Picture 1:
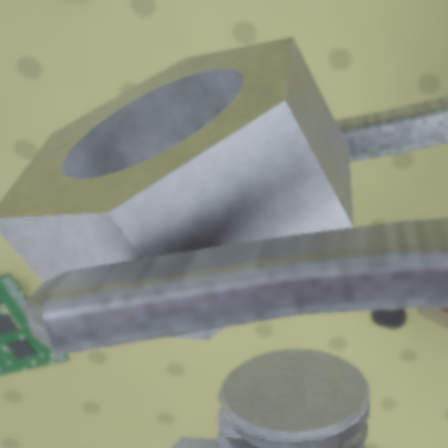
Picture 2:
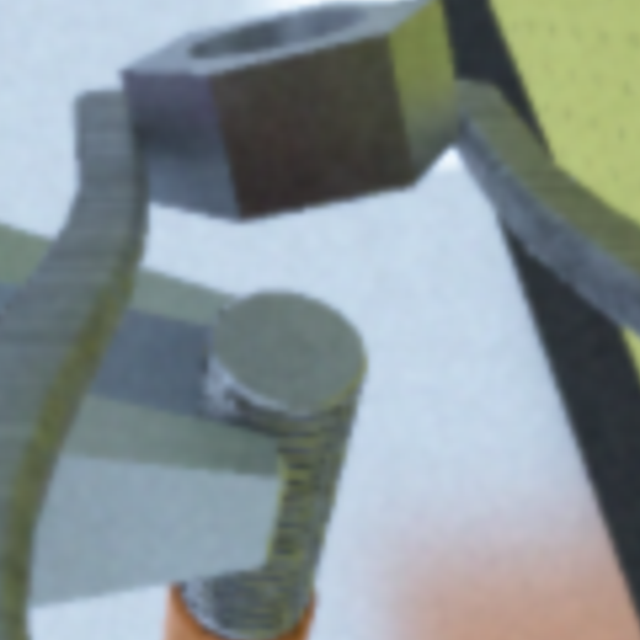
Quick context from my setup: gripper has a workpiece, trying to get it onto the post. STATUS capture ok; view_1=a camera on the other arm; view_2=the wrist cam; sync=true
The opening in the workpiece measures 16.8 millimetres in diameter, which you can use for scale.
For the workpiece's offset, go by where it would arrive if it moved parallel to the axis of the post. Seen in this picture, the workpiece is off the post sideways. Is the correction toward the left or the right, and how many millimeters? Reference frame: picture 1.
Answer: Toward the right, 7.2 mm
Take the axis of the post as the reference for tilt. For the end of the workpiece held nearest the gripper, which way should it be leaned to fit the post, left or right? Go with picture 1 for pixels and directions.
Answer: right
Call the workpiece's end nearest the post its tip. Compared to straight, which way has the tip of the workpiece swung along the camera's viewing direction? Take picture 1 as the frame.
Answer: Away from the camera
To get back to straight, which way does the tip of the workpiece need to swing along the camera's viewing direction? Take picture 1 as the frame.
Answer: Toward the camera
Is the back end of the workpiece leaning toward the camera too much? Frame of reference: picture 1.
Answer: Yes
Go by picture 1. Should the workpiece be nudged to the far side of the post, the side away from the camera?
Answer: No
